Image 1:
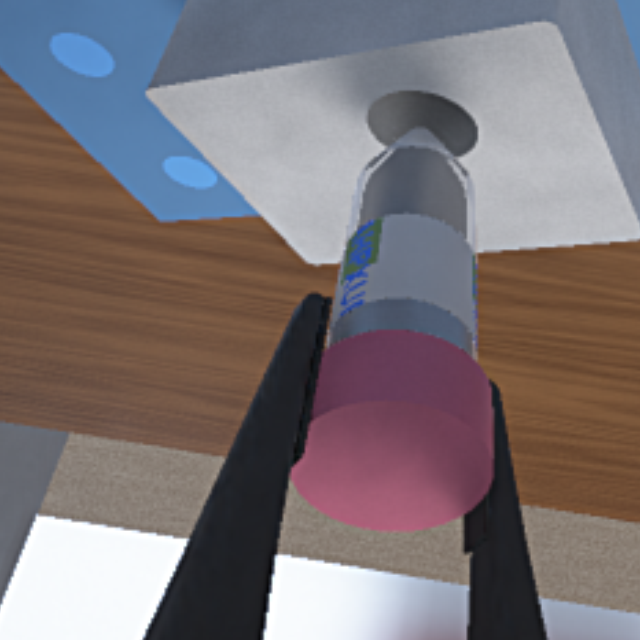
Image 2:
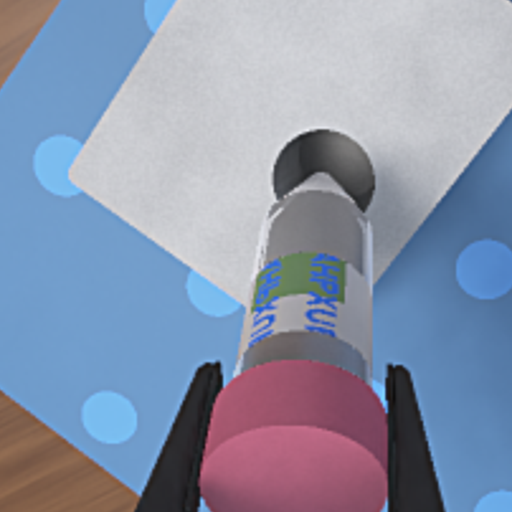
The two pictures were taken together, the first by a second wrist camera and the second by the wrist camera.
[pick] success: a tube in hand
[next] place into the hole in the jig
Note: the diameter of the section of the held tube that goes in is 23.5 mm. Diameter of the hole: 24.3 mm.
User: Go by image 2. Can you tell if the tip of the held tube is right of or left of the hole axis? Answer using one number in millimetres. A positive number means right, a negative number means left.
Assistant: -0.1
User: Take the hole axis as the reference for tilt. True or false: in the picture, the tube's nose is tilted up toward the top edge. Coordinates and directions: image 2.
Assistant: True
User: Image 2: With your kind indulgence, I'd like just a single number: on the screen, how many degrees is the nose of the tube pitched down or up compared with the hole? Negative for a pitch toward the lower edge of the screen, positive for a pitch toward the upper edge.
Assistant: +21°
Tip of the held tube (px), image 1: (420, 139)
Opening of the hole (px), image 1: (422, 127)
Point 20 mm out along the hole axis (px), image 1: (405, 204)
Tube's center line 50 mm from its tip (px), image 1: (406, 296)
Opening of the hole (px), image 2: (323, 181)
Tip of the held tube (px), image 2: (321, 183)
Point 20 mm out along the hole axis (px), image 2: (310, 198)
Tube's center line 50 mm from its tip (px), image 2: (308, 329)
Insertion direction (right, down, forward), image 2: [0.08, -0.25, 0.97]
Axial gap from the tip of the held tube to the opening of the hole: 3.0 mm
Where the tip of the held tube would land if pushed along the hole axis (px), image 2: (323, 180)
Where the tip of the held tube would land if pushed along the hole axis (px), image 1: (422, 128)
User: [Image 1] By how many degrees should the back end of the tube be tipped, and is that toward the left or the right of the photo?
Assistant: 4°, toward the left.
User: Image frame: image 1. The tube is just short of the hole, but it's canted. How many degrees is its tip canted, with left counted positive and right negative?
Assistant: +4°
